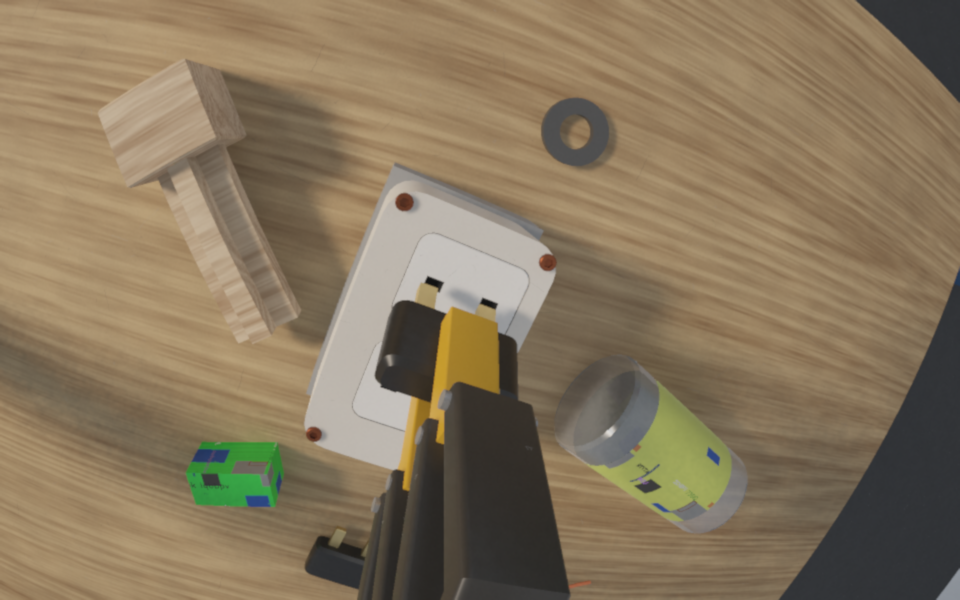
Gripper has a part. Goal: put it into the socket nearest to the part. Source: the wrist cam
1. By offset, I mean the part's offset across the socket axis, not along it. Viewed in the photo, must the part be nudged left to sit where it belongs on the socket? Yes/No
No
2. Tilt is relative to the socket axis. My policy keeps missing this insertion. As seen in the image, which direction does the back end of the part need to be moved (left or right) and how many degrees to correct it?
Right, 16 degrees
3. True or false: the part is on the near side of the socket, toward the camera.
True
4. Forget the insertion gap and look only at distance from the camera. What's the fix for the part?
Move it away from the camera.
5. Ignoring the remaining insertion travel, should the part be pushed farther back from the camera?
Yes.
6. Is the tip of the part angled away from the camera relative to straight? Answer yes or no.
no
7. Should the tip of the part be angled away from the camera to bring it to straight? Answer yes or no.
yes
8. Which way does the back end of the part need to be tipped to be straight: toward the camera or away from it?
The back end needs to be tipped toward the camera.
